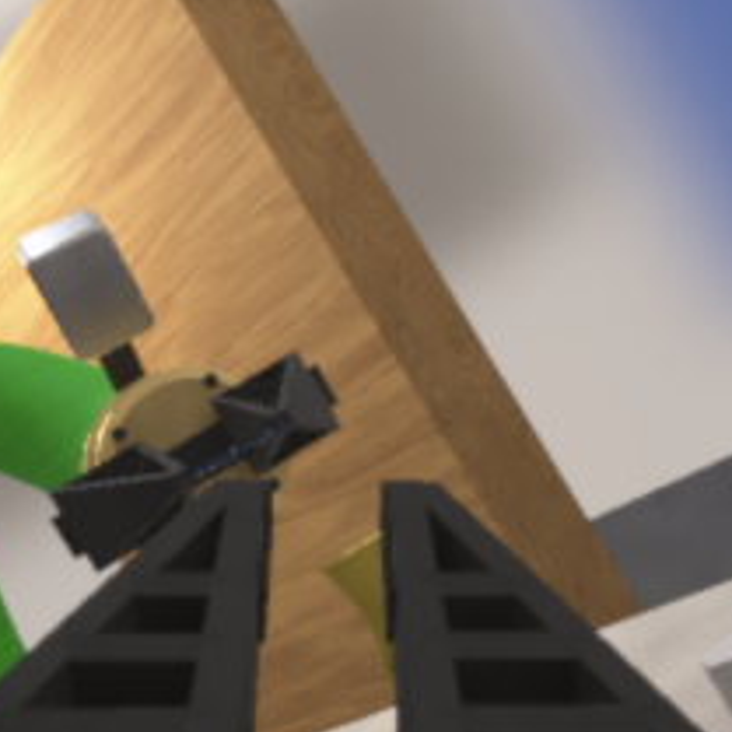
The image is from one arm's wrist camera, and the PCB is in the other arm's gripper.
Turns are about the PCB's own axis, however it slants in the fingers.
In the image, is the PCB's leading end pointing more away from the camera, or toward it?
Toward
